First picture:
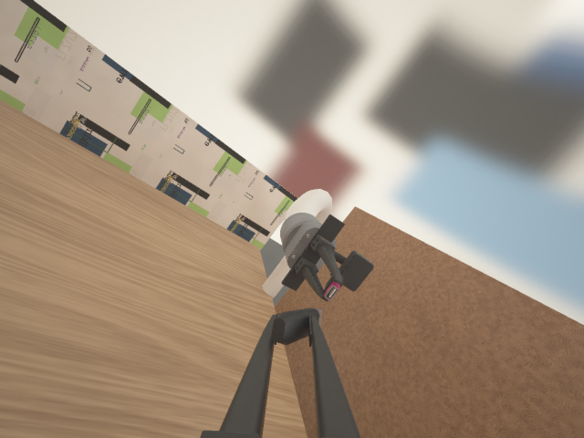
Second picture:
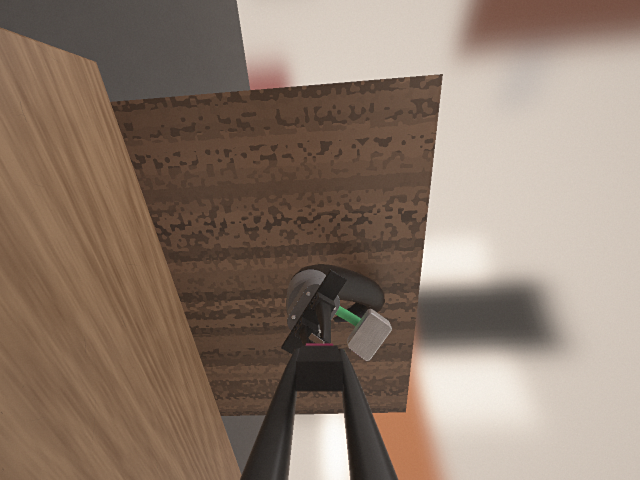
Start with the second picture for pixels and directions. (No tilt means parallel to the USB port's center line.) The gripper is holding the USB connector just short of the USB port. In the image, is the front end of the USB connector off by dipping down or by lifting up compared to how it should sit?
up

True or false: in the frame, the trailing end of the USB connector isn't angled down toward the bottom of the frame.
False

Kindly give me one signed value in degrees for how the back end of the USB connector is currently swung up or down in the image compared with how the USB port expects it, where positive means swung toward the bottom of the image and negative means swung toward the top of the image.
+21°

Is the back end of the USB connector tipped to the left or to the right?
right

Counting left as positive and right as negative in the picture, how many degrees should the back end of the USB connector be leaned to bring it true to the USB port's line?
6°

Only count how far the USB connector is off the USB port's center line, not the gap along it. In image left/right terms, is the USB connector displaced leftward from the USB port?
Yes

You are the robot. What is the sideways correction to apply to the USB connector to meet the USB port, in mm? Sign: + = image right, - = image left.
+2.5 mm

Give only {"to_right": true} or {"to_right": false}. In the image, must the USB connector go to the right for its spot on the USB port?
{"to_right": true}

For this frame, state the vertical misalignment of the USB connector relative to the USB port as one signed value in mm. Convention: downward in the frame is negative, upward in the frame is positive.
-3.2 mm

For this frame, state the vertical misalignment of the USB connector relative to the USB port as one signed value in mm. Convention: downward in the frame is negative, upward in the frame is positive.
-3.2 mm

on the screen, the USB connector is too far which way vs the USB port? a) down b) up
a
